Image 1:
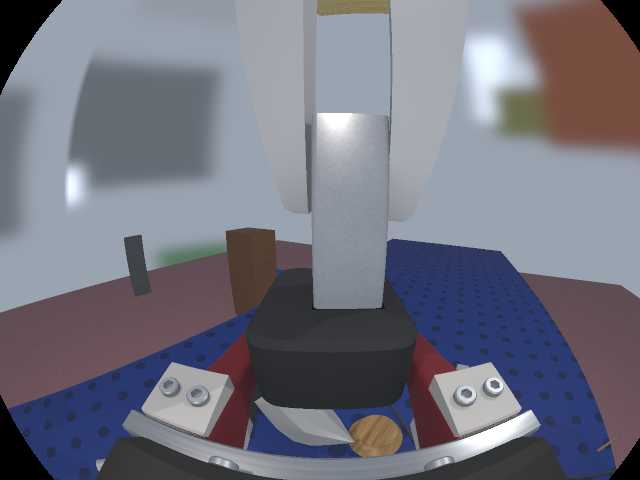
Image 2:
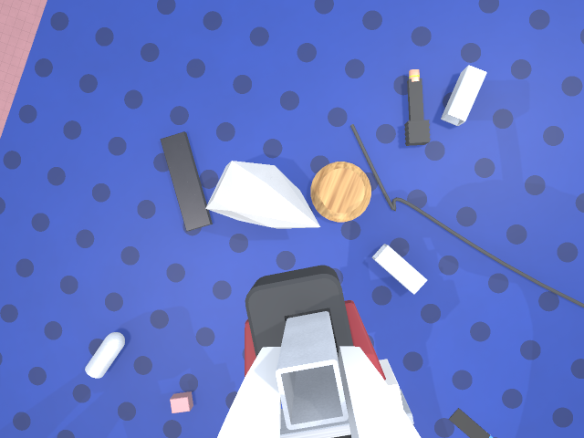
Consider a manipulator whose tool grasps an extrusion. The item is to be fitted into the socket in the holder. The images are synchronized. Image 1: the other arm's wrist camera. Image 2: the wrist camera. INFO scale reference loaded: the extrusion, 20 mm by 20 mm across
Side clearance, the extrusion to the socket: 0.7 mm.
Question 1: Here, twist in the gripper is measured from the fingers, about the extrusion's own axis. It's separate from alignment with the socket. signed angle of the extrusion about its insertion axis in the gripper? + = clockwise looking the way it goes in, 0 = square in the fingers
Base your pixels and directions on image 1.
-11°

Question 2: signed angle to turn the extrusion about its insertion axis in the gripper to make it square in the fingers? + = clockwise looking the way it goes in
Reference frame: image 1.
+11°

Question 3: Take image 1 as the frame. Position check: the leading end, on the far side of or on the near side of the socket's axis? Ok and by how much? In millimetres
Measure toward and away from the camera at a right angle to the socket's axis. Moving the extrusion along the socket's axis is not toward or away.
near side, 0.6 mm

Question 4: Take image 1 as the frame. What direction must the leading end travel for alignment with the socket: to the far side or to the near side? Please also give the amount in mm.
far side, 0.6 mm

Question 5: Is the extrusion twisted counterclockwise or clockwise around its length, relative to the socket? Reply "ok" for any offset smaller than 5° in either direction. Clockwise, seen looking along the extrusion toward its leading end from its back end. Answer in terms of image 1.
ok

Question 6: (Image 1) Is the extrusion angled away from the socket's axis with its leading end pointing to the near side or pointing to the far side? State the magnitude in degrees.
0°

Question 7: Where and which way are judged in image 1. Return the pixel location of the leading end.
(346, 293)

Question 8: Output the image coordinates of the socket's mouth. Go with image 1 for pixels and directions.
(346, 293)

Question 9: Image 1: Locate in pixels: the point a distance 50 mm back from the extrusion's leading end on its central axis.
(348, 132)

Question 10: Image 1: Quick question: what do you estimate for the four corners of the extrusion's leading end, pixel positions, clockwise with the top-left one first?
(317, 281), (371, 281), (382, 307), (313, 308)

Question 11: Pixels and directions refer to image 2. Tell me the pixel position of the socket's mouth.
(311, 334)

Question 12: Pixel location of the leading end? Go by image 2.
(311, 335)

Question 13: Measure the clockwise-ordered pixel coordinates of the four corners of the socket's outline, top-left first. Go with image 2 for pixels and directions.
(284, 316), (329, 307), (338, 352), (293, 361)

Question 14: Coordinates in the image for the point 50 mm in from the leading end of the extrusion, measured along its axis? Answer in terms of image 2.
(311, 390)

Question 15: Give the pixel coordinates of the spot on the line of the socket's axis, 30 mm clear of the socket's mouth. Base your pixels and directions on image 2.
(311, 362)

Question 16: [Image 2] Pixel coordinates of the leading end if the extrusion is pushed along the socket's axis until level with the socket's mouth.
(311, 335)

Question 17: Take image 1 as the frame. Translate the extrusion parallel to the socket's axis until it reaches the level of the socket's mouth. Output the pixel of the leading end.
(346, 294)
